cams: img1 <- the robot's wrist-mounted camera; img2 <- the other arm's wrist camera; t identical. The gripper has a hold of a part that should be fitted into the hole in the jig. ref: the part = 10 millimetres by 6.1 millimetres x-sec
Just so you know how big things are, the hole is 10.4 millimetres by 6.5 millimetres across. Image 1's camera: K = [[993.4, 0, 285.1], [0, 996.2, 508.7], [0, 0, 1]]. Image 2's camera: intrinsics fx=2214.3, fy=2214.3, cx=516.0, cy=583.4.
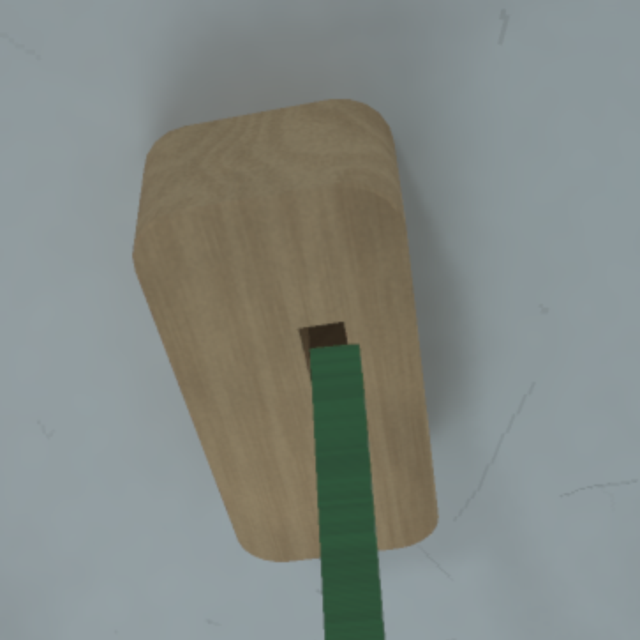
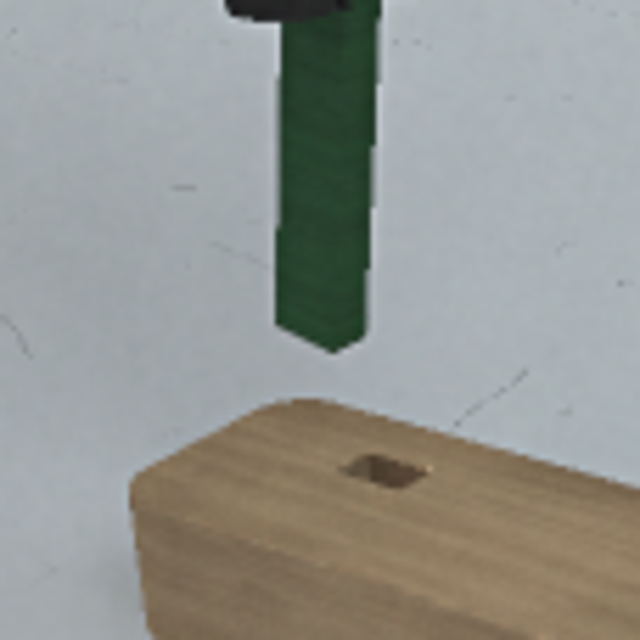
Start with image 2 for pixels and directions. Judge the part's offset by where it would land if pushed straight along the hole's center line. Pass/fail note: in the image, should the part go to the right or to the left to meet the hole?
To the right
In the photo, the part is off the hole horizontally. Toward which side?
The left side
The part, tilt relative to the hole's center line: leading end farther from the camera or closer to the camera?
farther
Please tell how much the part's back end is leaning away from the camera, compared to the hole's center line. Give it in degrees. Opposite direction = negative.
-6
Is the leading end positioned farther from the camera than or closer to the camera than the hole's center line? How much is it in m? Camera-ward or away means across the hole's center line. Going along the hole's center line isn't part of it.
farther, 0.0093 m
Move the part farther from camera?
No
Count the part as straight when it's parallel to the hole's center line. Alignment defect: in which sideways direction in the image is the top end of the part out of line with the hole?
Right
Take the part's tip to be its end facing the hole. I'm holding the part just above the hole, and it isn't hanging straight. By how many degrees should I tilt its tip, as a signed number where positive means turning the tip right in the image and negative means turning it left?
6°
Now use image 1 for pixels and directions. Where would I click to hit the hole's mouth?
(326, 352)
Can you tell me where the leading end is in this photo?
(337, 368)
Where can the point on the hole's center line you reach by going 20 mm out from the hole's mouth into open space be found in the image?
(332, 457)
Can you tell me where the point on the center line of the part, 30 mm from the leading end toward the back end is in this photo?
(352, 584)
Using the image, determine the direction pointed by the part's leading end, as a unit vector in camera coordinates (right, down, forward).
[-0.03, -0.87, 0.49]
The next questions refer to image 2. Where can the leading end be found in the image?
(320, 334)
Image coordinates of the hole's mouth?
(383, 470)
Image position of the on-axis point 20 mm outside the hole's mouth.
(372, 322)
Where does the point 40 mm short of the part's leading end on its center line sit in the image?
(329, 28)
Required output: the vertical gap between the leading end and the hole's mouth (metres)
0.0151 m
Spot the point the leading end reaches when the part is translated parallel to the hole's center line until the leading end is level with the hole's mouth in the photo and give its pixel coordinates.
(329, 443)
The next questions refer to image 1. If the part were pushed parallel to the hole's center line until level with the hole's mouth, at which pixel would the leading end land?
(333, 290)
